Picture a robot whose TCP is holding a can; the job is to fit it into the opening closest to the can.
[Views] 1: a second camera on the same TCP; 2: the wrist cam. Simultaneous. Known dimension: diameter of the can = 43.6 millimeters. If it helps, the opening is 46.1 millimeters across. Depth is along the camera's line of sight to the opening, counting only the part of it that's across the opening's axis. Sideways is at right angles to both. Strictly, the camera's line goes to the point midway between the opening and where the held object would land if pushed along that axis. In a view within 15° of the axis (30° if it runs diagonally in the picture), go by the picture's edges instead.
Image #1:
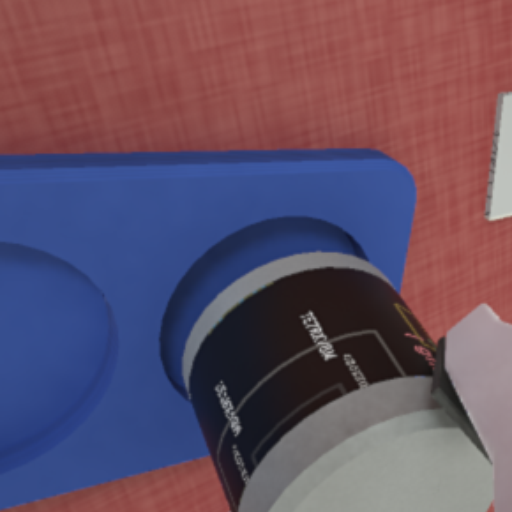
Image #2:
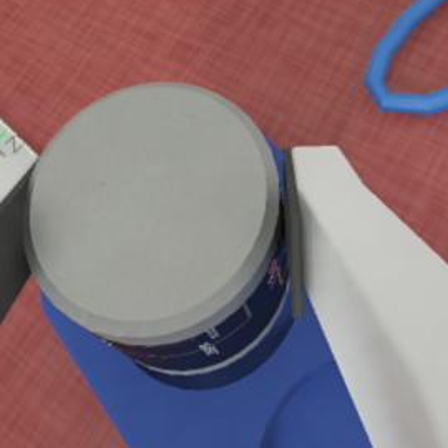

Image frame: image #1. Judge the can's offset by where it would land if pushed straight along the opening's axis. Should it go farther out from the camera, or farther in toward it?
Farther in toward the camera, 0.7 mm.

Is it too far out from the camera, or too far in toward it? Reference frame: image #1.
Too far out from the camera, 0.7 mm.

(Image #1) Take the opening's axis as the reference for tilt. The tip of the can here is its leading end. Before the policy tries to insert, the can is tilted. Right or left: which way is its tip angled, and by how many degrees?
Right, 9 degrees

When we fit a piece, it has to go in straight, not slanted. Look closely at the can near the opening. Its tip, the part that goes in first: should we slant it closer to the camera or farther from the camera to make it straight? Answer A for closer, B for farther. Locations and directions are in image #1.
B

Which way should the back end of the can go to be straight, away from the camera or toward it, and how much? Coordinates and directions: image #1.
Toward the camera, 3 degrees.

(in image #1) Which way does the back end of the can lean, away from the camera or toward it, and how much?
Away from the camera, 3 degrees.
